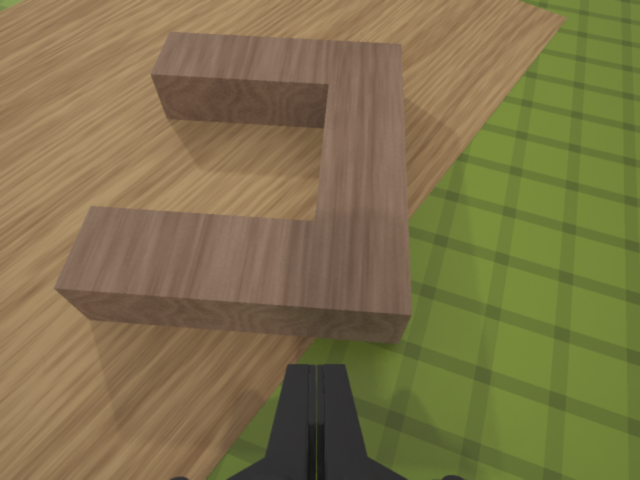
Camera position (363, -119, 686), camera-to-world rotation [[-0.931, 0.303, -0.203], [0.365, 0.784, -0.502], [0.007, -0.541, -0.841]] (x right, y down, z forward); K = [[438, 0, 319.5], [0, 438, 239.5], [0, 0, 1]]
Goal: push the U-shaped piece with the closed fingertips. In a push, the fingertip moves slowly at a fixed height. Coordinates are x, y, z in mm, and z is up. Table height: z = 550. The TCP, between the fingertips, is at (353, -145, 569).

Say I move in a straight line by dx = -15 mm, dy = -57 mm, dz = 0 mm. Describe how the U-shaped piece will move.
It slides along with almost no turn.
